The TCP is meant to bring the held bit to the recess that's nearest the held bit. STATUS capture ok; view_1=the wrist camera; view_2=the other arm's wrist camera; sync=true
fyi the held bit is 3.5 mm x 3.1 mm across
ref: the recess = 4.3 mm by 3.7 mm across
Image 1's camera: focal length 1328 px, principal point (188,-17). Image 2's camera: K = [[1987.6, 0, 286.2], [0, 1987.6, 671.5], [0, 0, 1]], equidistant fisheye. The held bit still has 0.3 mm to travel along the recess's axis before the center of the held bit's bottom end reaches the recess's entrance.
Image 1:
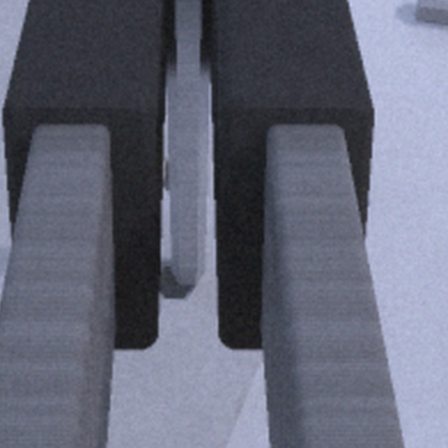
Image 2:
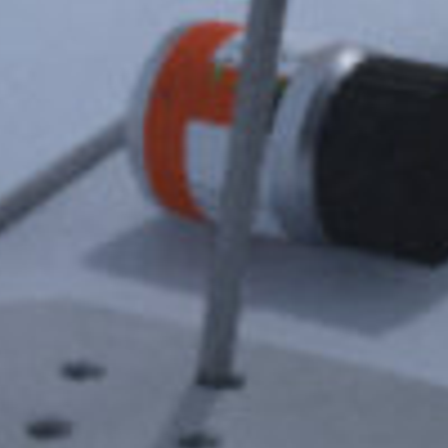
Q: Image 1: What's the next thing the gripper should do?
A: Swing the held bit's rear end 6° away from the viewer, pivoting on its leading end. Shift the held bit 0.15 cm to the left and 0.09 cm toward the viewer. Then push it straight in.
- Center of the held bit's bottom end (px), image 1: (188,272)
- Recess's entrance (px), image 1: (174,280)
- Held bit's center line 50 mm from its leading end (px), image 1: (188,22)
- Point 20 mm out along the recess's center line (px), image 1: (177,181)
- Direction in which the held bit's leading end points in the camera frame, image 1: [0.00, 0.55, 0.83]
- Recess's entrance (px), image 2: (220,380)
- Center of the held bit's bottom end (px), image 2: (214,371)
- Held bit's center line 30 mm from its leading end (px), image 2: (260,58)
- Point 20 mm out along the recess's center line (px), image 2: (227,170)
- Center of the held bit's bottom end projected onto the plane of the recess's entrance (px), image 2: (214,374)
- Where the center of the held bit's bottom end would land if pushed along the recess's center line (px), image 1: (188,273)
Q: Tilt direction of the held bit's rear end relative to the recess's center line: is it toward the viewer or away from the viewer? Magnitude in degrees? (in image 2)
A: Toward, 2°
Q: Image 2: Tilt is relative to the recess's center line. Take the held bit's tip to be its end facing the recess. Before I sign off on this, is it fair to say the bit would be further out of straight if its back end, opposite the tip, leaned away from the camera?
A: No
